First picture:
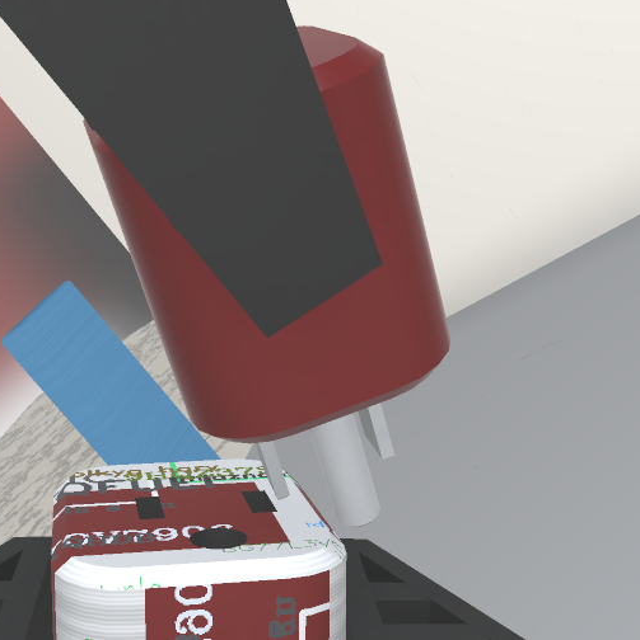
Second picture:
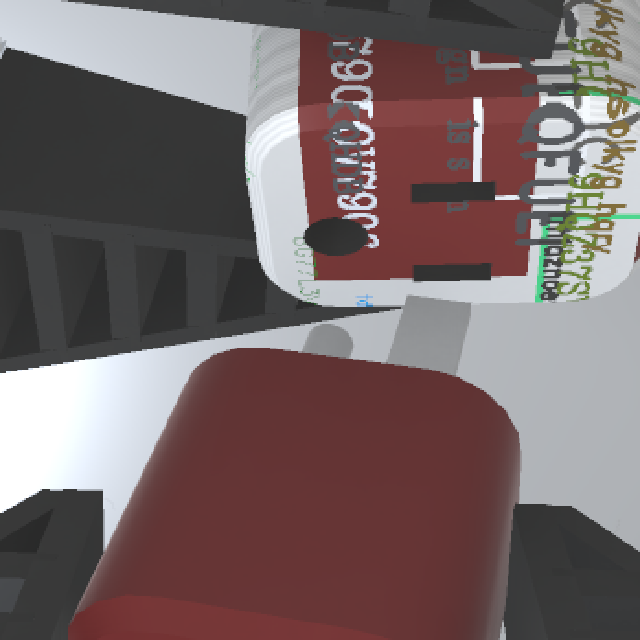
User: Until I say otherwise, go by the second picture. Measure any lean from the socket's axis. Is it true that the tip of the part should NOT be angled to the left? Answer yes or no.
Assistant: no

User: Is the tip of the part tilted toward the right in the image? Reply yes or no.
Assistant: yes

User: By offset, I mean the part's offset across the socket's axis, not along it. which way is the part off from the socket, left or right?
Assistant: left

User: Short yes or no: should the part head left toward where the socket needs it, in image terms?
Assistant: No

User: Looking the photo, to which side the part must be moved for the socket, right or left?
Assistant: Right

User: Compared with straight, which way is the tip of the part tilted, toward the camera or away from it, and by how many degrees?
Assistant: Away from the camera, 19°

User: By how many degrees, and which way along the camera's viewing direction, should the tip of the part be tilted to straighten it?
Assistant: 19° toward the camera

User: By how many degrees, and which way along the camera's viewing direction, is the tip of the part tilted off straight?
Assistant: 19° away from the camera

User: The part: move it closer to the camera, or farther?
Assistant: Closer

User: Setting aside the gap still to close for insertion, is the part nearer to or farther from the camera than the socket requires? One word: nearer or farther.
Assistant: farther

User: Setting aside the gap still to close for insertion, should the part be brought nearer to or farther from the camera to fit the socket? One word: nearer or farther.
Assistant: nearer
